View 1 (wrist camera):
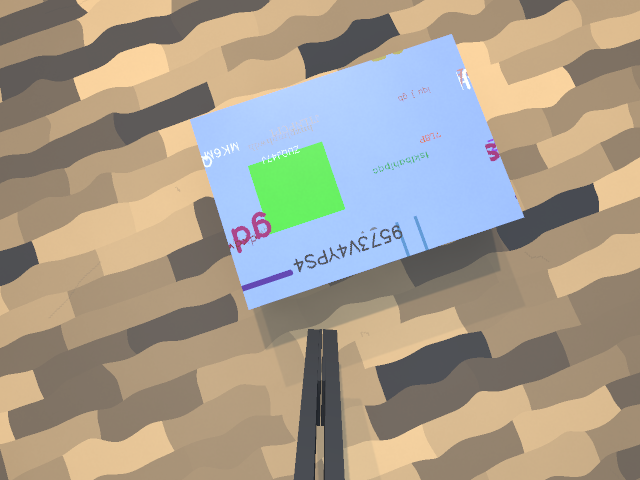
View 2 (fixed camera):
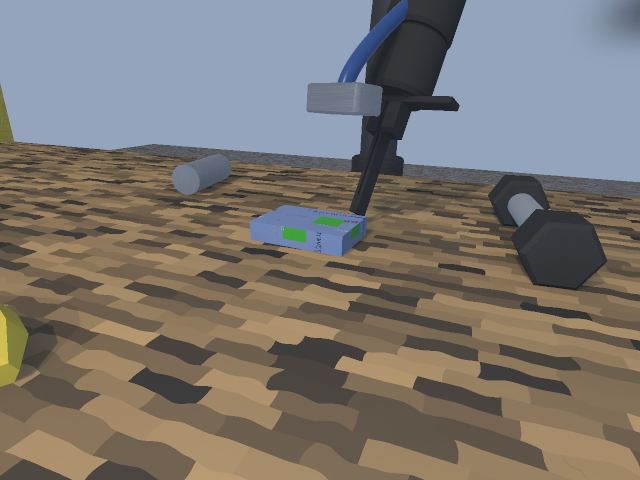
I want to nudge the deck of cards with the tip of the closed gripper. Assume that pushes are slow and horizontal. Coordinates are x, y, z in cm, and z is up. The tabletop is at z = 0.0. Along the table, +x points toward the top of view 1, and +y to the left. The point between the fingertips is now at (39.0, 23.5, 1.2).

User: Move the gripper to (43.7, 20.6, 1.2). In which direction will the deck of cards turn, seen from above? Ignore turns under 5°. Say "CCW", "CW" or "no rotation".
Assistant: CCW

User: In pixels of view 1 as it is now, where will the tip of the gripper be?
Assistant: (412, 195)

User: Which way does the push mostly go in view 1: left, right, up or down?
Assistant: up

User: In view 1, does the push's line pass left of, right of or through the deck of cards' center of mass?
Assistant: Right of it

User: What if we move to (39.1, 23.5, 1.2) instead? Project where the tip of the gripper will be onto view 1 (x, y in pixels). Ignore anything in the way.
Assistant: (322, 345)

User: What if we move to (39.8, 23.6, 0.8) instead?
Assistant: (316, 317)

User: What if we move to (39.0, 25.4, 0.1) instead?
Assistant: (264, 339)
